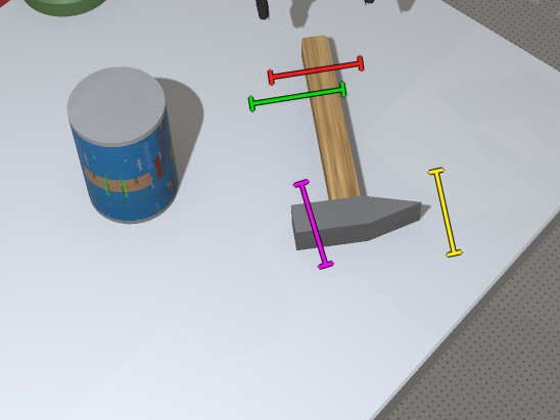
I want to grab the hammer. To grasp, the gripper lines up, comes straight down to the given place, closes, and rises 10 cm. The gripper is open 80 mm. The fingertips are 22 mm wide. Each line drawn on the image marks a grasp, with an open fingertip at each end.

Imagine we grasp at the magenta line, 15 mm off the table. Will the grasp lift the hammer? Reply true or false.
true
